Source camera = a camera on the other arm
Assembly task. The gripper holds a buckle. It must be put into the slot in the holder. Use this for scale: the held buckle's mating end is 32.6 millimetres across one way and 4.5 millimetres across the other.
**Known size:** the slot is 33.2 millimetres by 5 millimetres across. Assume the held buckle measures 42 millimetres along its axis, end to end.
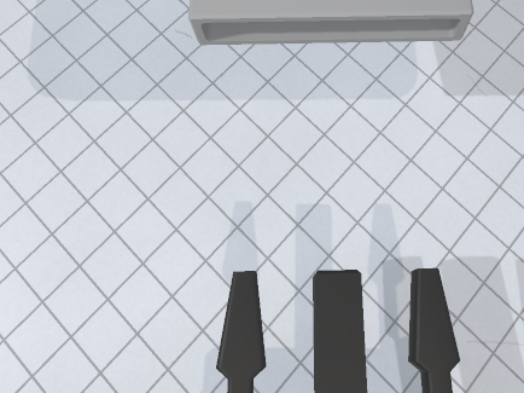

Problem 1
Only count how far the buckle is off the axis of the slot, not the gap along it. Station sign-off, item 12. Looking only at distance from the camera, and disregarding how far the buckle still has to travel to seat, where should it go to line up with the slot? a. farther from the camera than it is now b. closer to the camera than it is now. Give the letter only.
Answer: b
